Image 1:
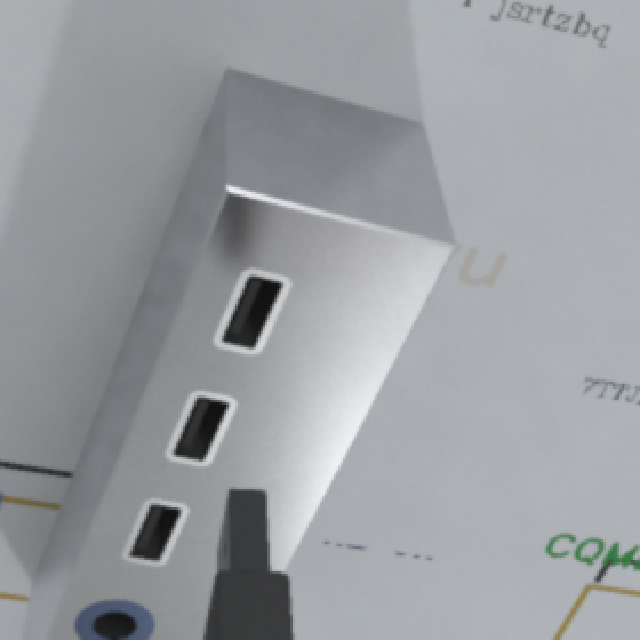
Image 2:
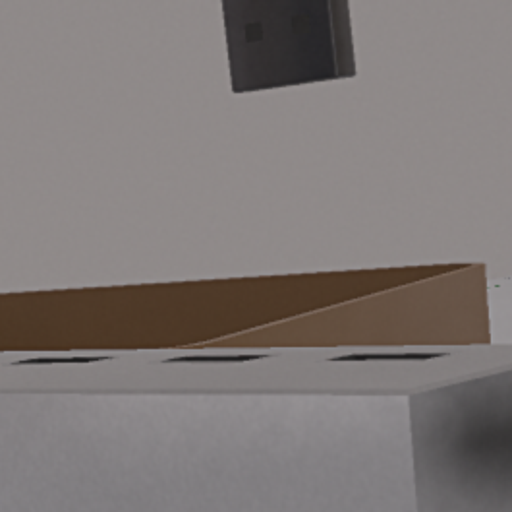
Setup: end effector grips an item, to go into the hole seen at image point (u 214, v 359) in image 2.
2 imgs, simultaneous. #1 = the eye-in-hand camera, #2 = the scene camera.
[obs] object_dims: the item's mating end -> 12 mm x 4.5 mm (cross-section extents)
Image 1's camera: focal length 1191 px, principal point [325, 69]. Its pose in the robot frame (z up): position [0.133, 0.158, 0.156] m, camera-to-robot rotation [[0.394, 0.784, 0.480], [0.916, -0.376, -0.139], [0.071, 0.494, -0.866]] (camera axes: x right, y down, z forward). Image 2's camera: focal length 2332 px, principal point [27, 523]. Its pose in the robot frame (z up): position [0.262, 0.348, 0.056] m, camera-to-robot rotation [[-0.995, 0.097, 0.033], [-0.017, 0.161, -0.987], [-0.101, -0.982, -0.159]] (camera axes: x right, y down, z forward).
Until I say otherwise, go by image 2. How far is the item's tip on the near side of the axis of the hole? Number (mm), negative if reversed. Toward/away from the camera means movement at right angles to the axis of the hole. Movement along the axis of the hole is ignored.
10.0
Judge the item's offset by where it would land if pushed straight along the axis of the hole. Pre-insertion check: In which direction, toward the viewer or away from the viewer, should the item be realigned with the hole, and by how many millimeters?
Away from the viewer, 10.0 mm
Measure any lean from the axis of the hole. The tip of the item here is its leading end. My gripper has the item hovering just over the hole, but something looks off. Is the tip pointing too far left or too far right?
Too far right.
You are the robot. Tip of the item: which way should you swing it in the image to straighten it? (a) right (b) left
b
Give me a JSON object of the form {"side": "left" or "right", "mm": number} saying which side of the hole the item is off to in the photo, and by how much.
{"side": "right", "mm": 10.6}
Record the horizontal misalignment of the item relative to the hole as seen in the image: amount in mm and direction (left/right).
10.6 mm right
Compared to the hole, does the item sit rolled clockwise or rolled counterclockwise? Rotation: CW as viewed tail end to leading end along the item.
counterclockwise
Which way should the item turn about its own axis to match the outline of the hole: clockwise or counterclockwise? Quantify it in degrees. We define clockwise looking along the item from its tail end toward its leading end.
clockwise, 11.1°
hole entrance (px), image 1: [200, 429]
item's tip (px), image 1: [241, 521]
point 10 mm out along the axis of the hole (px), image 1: [199, 484]
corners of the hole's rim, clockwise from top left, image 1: [197, 395], [230, 402], [204, 461], [171, 455]
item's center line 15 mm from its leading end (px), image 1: [244, 638]
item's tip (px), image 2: [294, 85]
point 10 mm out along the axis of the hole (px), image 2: [205, 265]
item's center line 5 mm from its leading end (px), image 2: [288, 34]
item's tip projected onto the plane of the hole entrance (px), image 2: [316, 359]
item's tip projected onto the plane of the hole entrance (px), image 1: [239, 357]
